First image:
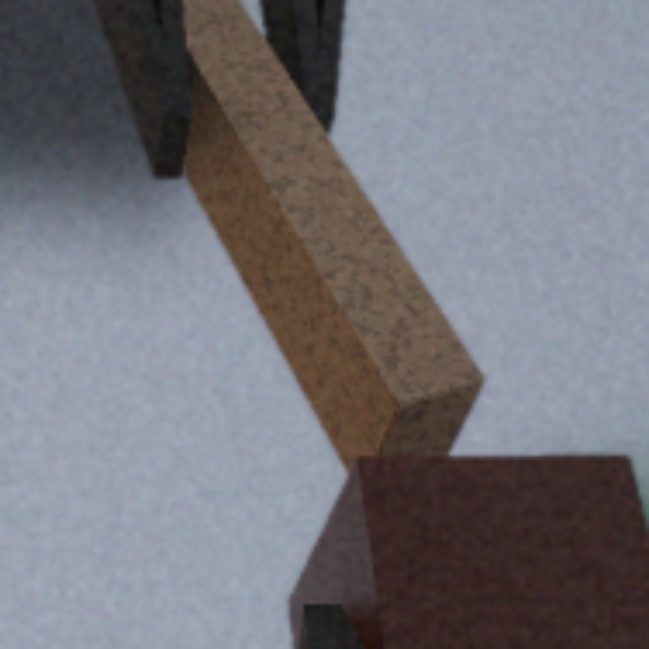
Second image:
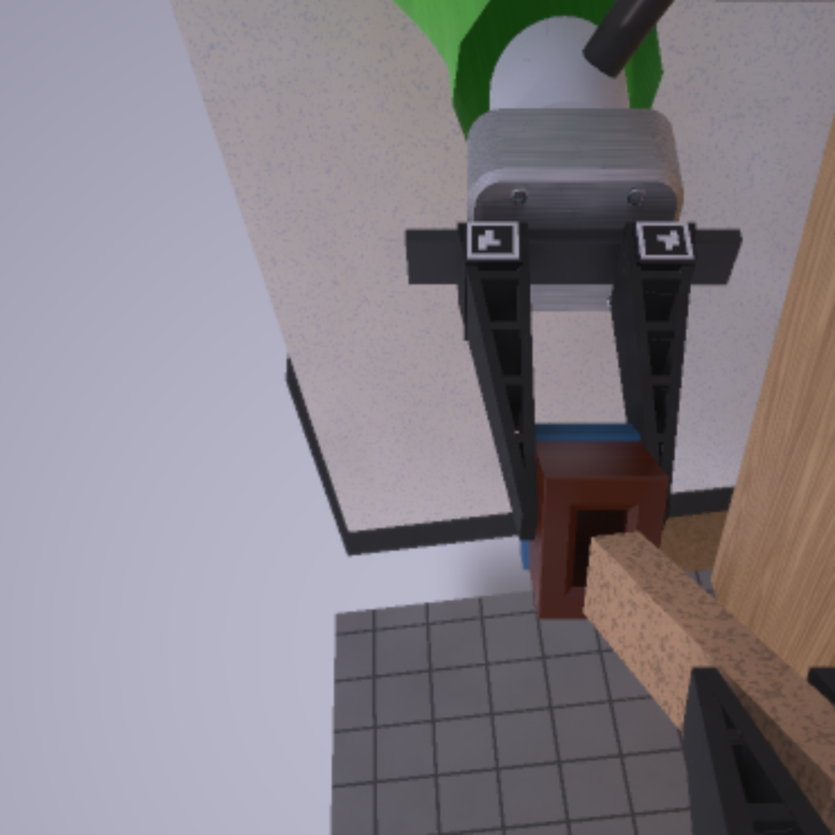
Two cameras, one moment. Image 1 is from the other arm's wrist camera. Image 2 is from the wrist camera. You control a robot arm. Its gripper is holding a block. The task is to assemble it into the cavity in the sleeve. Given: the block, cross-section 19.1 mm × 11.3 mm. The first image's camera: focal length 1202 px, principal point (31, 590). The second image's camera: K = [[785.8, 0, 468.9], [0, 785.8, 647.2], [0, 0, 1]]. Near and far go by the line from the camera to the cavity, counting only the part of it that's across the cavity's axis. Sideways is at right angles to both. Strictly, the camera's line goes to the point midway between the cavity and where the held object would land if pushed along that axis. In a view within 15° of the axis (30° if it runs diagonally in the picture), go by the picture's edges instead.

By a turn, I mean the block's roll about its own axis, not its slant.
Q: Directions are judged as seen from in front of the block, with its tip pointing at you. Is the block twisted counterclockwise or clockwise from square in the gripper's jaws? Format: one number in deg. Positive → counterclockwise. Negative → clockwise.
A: +0.8
